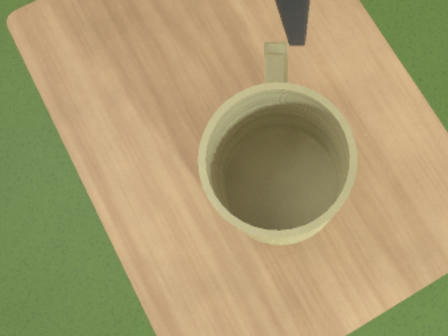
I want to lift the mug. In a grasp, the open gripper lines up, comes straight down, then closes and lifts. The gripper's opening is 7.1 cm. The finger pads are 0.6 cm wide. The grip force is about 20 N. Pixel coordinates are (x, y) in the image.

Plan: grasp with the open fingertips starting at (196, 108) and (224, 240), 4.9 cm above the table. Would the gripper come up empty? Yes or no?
Yes
